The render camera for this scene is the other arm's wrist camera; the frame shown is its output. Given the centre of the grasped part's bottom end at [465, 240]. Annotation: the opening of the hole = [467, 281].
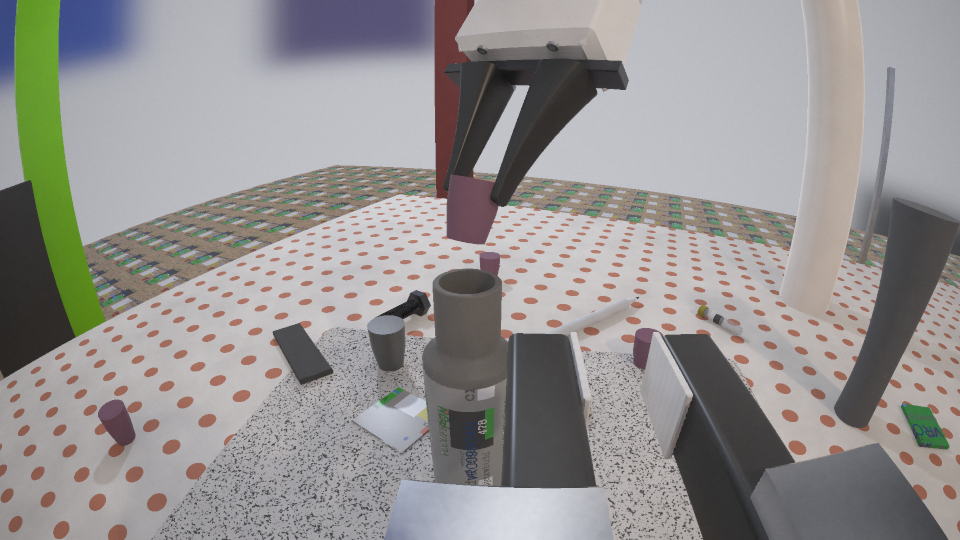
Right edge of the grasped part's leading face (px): [484, 243]
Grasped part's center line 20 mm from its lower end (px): [475, 188]
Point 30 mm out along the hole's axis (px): [466, 197]
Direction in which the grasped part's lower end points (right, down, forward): [-0.19, 0.97, 0.17]
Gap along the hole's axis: 9 mm
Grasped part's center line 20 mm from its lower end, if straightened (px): [465, 188]
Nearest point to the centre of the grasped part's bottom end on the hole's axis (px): [466, 256]
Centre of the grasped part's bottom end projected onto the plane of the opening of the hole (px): [465, 263]
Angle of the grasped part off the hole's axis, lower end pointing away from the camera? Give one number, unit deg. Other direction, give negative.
-12
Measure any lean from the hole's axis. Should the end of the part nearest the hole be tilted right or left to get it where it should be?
right
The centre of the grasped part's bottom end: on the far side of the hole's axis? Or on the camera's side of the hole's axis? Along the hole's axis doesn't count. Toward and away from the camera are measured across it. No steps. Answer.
Far side
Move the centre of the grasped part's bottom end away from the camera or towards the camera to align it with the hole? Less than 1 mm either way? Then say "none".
Towards
